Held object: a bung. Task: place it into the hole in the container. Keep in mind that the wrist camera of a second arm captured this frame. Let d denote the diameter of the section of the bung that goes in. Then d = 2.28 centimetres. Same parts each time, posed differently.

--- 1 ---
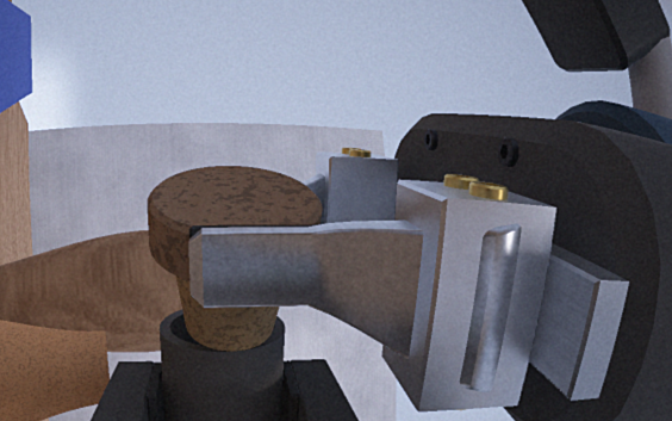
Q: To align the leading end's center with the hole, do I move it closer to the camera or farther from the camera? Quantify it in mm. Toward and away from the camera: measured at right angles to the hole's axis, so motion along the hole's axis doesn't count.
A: Farther, 5.2 mm

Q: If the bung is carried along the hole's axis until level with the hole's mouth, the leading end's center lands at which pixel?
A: (229, 334)

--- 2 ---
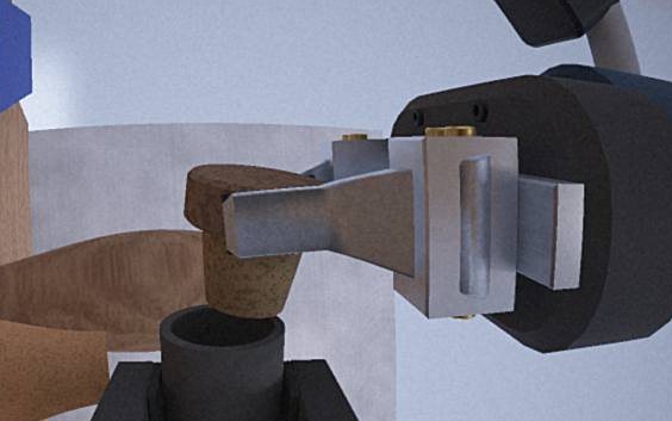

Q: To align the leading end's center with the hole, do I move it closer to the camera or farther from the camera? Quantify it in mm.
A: Closer, 7.1 mm

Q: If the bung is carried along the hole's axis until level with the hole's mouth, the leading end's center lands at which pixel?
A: (244, 313)

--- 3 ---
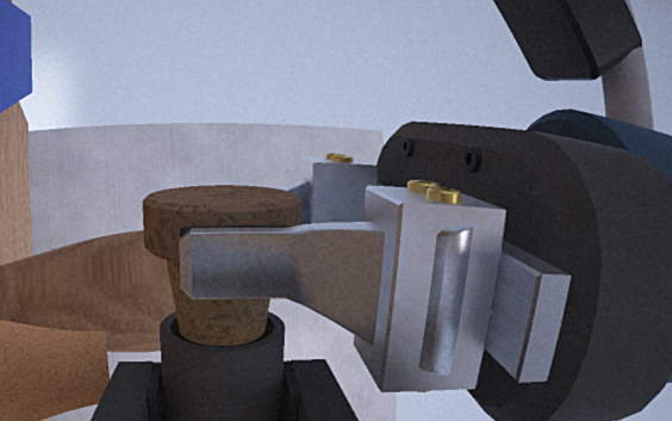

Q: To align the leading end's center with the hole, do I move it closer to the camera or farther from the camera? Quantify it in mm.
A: Farther, 2.3 mm

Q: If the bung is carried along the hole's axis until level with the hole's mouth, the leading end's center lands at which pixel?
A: (222, 329)

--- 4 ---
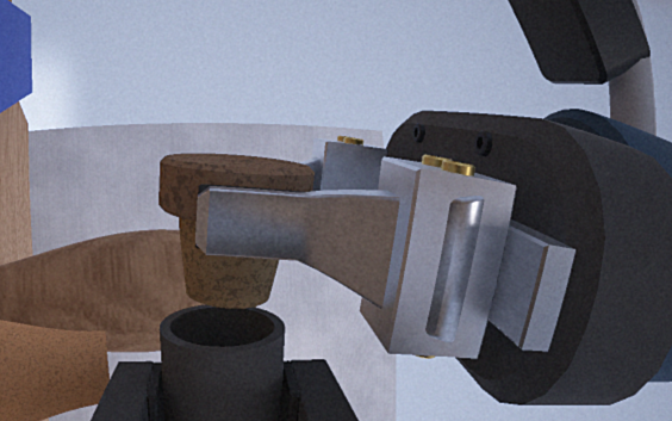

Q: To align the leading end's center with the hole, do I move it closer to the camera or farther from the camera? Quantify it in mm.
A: Closer, 1.8 mm

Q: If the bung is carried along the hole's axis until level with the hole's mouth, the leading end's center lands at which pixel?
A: (227, 321)
